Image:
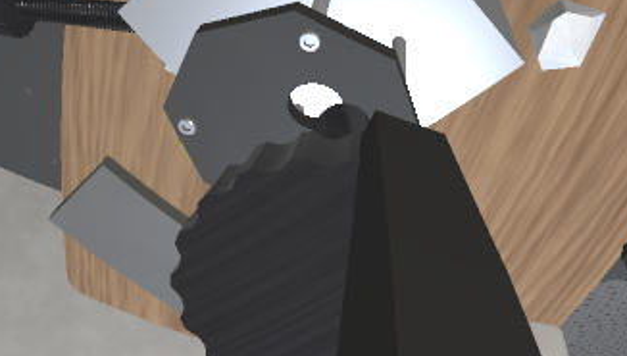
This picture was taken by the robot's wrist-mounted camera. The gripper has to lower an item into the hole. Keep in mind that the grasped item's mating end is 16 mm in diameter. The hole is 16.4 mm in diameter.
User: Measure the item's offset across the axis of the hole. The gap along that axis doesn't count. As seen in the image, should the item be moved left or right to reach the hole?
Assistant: Left

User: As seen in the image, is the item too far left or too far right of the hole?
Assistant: Too far right

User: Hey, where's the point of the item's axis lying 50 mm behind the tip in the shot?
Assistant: (336, 191)

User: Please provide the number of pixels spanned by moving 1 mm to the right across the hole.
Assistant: 3.5

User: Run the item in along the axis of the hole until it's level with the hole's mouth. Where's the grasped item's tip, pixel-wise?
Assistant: (346, 111)

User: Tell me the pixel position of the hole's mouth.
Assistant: (315, 107)

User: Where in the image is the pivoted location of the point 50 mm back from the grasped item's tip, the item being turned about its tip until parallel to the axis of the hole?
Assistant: (324, 271)

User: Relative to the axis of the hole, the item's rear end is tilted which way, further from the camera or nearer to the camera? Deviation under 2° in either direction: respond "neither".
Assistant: nearer

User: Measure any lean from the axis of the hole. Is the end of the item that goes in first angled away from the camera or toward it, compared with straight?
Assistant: away

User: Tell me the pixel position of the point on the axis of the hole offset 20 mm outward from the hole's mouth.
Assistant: (305, 150)

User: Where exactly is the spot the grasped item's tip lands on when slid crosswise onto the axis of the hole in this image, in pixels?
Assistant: (311, 126)
